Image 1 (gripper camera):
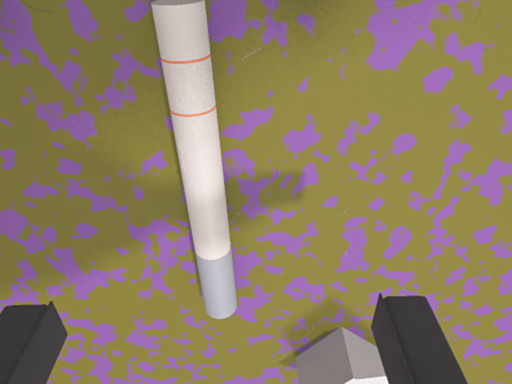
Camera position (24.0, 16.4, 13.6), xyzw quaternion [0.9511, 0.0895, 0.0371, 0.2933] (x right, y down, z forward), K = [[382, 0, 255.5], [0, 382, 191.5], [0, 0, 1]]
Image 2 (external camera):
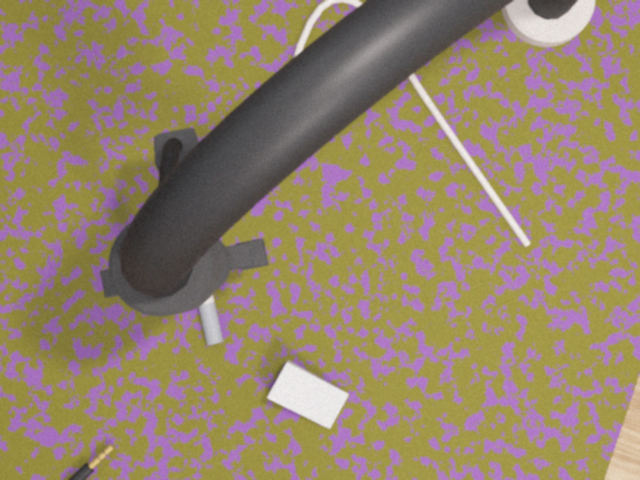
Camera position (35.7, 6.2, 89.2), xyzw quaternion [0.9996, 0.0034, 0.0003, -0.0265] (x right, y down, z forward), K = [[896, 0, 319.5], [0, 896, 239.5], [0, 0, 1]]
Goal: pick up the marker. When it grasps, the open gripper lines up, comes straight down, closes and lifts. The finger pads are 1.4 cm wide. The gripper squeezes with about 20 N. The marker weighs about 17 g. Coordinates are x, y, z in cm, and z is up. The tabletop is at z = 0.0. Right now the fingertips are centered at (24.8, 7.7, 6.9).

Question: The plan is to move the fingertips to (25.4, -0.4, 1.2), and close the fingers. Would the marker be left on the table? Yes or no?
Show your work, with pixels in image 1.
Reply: Open fingertips: (130, 326) and (297, 322)
Their height above the table: 1.2 cm
Way in: clear.
Between the pads: nothing. They close 0.3 cm to the side of it.
Answer: Yes
